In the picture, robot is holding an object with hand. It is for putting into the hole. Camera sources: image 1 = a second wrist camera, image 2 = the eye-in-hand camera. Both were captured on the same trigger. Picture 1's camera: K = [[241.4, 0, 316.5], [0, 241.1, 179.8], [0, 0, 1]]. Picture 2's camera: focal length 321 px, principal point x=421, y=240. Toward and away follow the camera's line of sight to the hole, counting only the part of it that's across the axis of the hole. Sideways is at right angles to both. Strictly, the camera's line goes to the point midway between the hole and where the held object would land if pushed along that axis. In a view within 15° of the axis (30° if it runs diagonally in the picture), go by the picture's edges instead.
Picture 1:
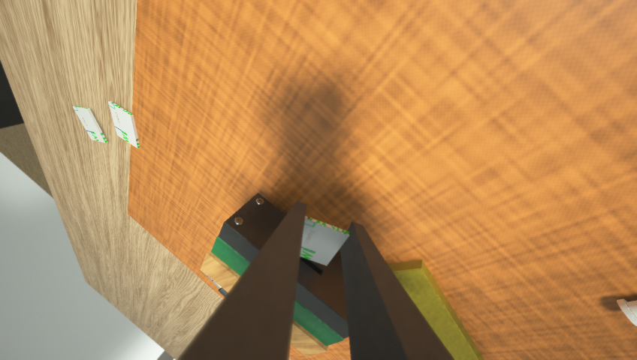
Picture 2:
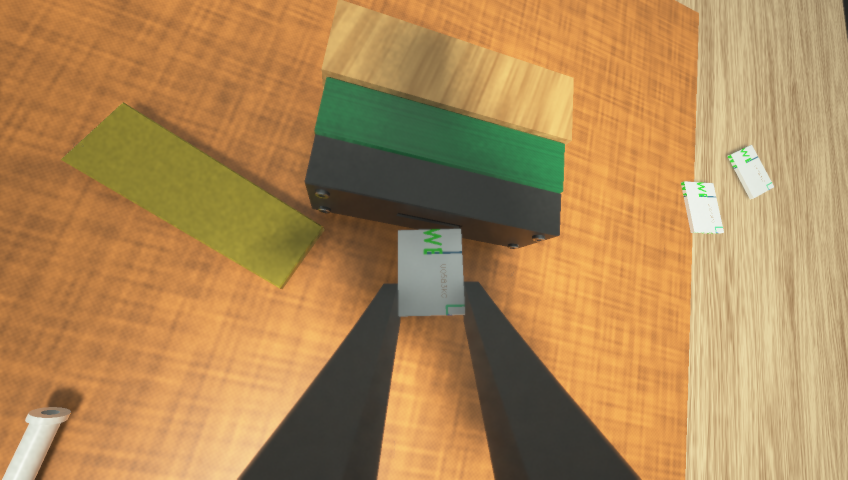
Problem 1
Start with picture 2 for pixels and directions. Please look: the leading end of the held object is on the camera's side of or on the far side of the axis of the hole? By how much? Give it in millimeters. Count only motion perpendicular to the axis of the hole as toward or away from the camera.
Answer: Camera's side, 0.9 mm
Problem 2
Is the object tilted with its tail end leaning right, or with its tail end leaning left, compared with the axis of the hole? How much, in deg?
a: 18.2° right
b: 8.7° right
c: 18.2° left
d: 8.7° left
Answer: b
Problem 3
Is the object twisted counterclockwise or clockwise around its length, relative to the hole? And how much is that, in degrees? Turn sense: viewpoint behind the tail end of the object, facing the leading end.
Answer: Counterclockwise, 16.2°
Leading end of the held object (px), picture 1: x=307, y=257
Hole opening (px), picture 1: x=305, y=258
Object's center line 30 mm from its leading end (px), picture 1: x=325, y=227
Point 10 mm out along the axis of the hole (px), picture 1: x=312, y=251
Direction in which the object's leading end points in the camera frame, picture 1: [-0.32, 0.69, 0.65]
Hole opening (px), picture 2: x=429, y=220
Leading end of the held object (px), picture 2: x=429, y=229
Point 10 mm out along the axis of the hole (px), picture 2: x=426, y=245
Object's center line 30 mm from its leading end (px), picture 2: x=431, y=310
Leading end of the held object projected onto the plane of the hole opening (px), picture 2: x=430, y=220
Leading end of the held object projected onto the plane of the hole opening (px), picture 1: x=304, y=260
